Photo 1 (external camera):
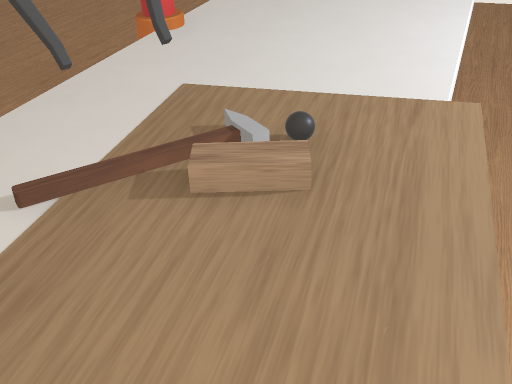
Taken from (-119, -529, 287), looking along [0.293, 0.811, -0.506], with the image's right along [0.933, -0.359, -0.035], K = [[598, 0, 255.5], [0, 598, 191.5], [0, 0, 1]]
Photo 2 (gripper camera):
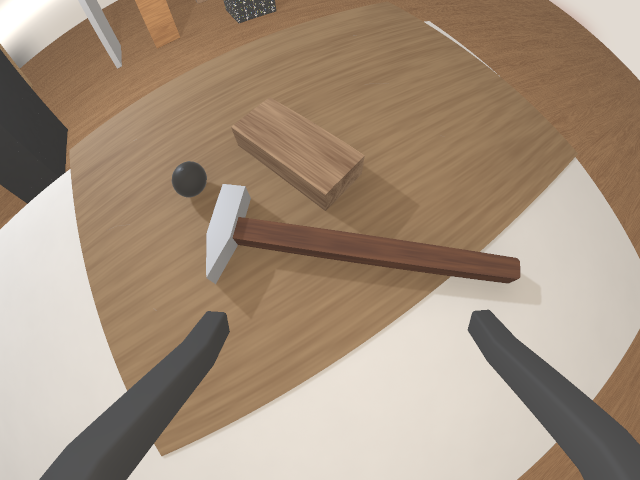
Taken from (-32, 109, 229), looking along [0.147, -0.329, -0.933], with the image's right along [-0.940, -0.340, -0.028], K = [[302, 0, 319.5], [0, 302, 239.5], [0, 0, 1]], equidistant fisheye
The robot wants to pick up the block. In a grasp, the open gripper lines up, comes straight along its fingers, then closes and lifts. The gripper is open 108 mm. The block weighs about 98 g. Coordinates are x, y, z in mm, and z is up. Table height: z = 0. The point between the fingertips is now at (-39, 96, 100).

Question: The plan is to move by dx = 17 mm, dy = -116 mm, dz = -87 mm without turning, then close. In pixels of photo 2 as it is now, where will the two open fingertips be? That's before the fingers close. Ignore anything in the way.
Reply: (302, 192) and (429, 194)

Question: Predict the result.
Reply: A finger catches its edge, and pushes it aside.
